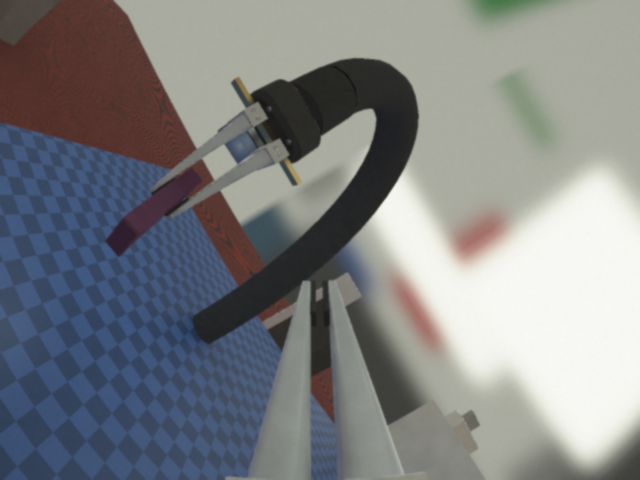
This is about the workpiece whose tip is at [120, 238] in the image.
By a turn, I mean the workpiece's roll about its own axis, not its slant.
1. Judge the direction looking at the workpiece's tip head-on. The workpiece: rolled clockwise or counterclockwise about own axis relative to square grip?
Counterclockwise
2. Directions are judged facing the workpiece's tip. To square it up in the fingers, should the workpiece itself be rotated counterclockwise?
No
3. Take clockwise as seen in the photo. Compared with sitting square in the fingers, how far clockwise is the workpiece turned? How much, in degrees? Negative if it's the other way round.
-9
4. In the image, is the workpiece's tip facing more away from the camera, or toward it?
Toward
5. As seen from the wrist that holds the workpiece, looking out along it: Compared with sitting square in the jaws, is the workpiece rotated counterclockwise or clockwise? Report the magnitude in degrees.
Clockwise, 9°
